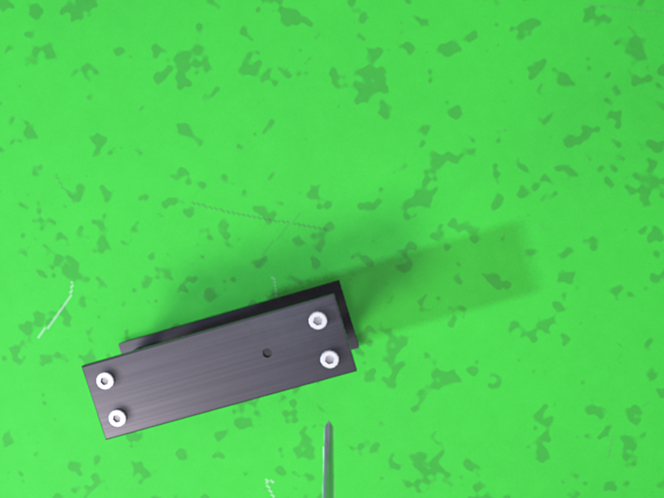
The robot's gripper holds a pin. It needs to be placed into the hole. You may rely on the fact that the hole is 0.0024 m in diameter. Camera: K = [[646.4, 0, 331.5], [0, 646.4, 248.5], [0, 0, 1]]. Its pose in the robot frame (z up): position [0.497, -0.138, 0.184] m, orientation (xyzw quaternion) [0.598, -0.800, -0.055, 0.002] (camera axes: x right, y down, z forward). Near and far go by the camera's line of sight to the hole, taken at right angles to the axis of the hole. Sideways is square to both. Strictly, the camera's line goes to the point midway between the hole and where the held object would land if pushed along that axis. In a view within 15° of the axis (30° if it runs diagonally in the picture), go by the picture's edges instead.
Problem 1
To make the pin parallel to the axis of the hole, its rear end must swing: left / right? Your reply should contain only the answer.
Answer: left
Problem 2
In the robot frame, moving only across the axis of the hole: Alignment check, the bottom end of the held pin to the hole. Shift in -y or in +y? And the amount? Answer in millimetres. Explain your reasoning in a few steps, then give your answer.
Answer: Move right ≈ -18.8 mm, along [-0.62, -0.79, 0.00]
Move away from the camera ≈ -0.8 mm, along [-0.79, 0.62, 0.00]
y: -18.8 × -0.79 + -0.8 × 0.62 = 14.4 mm
=> 14.4 mm +y
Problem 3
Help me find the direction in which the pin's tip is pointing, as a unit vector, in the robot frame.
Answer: [0.17, 0.02, -0.99]
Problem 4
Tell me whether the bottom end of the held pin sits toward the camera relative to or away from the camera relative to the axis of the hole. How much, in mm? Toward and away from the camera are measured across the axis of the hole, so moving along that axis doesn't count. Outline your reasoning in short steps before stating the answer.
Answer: Tip at (329, 421), hole at (267, 353)
Gap along the axis ≈ 26.0 mm
Pushed straight in, it lands at (336, 384)
Its miss has a component of 3.0 px away from the camera
Scale that way ≈ 3.9 px/mm
Offset = 3.0 / 3.9 = 0.8 mm
=> 0.8 mm away
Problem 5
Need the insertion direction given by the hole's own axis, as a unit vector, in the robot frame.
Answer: [0.00, 0.00, -1.00]
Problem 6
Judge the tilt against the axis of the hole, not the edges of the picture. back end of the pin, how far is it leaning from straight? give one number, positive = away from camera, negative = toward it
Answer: +7°
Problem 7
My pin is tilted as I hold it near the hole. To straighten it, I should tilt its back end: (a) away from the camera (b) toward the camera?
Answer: b
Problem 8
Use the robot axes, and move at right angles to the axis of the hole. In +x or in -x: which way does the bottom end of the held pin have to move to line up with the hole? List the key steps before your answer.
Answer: Move right ≈ -18.8 mm, along [-0.62, -0.79, 0.00]
Move away from the camera ≈ -0.8 mm, along [-0.79, 0.62, 0.00]
x: -18.8 × -0.62 + -0.8 × -0.79 = 12.3 mm
=> +x
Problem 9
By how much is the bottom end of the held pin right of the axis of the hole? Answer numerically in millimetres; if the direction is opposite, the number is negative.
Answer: 18.8
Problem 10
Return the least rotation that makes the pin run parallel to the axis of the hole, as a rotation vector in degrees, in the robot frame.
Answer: [-1, 10, 0]
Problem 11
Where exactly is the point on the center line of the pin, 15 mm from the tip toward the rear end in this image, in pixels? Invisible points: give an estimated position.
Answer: (328, 461)
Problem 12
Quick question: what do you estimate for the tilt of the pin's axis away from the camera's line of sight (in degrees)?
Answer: 29
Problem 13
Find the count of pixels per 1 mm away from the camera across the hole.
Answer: 3.9
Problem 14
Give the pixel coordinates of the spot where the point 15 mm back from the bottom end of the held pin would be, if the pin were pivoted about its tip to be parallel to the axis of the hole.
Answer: (323, 449)
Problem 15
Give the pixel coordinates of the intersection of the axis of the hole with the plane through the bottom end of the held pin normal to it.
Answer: (247, 383)
